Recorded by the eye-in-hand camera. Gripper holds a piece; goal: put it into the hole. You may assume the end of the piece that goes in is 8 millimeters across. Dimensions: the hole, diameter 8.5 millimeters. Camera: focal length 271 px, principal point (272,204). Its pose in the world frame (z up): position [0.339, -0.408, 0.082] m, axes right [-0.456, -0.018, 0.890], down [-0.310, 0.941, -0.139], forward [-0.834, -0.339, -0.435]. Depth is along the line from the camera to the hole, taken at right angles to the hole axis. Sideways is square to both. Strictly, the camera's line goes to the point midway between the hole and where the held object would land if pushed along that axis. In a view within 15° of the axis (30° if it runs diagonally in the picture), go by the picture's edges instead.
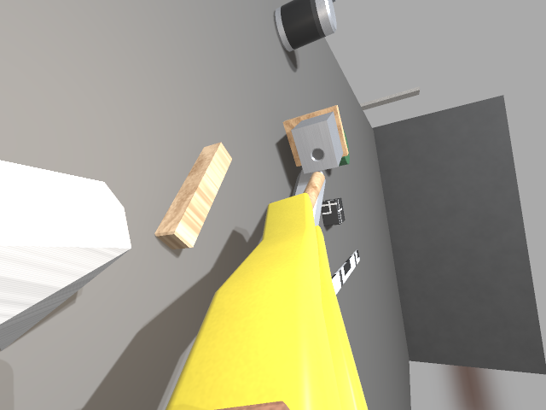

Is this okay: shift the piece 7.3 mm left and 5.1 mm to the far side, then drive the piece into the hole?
No. Swing the piece's back end 8.3° to the near side, pivoting on its leading end. Then make that move, and slide it straight in.
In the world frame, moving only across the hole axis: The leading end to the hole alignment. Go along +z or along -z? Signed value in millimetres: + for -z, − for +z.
+8.8
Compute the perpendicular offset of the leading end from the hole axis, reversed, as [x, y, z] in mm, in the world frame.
[0.7, -0.7, -8.8]
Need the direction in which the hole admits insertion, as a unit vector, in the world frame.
[-0.69, -0.73, 0.00]
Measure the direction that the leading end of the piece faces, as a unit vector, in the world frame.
[-0.58, -0.81, 0.07]
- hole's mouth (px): (317,154)
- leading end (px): (318,177)
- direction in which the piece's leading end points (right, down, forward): [0.35, -0.59, 0.73]
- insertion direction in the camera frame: [0.33, -0.47, 0.82]
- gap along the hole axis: 44.5 mm
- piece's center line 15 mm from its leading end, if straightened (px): (312,188)
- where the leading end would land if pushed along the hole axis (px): (329,153)
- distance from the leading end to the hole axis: 8.9 mm
